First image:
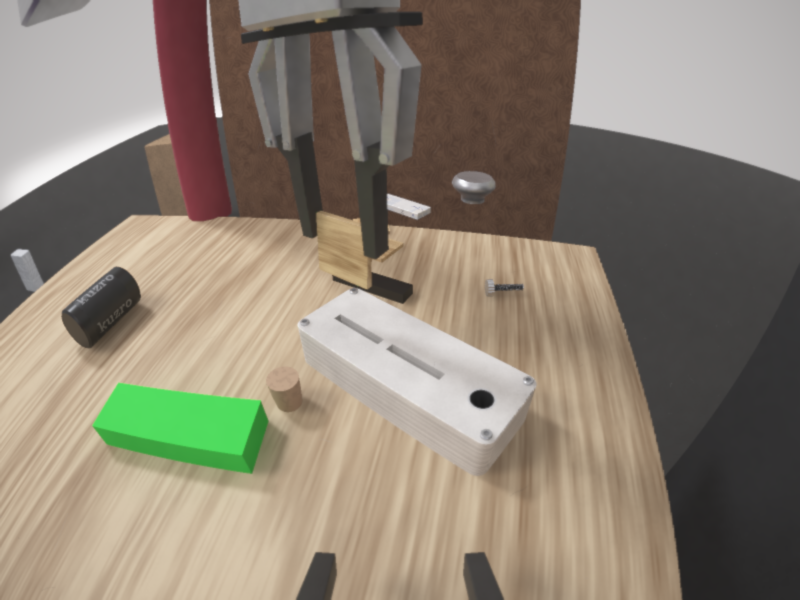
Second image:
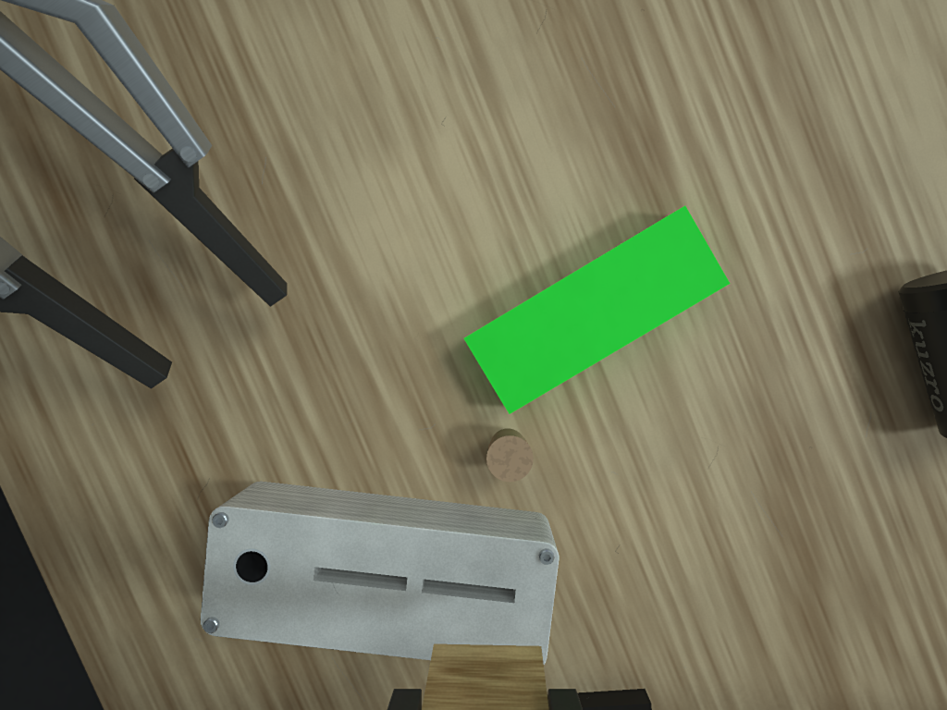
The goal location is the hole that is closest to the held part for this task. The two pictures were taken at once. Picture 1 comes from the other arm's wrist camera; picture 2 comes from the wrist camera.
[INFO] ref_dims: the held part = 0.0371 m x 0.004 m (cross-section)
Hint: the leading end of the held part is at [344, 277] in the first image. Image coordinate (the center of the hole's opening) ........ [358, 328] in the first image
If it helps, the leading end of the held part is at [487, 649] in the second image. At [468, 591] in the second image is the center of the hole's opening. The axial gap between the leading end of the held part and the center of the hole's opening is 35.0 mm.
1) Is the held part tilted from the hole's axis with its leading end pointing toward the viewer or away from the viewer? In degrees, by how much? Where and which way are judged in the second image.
4 degrees toward
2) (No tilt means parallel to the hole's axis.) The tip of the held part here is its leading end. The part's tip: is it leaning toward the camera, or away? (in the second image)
toward
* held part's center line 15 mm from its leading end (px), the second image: [486, 685]
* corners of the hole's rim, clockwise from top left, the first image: [333, 318], [340, 314], [384, 339], [377, 344]
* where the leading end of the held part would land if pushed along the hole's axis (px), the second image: [487, 593]
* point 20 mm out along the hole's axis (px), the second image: [466, 620]
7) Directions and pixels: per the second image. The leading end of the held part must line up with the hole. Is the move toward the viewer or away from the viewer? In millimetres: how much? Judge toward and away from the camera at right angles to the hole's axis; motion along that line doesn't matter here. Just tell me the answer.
0.5 mm toward
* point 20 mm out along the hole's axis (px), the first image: [355, 303]
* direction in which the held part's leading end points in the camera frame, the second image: [0.03, -0.12, 0.99]
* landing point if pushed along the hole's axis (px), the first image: [349, 323]
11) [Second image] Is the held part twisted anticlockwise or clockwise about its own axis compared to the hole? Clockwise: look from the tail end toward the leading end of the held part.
anticlockwise
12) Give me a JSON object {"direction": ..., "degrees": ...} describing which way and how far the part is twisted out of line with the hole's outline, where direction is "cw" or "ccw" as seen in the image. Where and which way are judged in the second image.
{"direction": "ccw", "degrees": 6}
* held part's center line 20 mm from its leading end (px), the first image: [343, 247]
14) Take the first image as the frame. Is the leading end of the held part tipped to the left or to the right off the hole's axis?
left
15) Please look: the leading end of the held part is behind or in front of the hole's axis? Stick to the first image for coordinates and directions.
behind
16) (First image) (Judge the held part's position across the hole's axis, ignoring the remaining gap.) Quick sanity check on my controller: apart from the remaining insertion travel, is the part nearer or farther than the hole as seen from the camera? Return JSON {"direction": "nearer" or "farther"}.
{"direction": "farther"}
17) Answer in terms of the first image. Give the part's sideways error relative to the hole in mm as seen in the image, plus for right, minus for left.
-5.2 mm
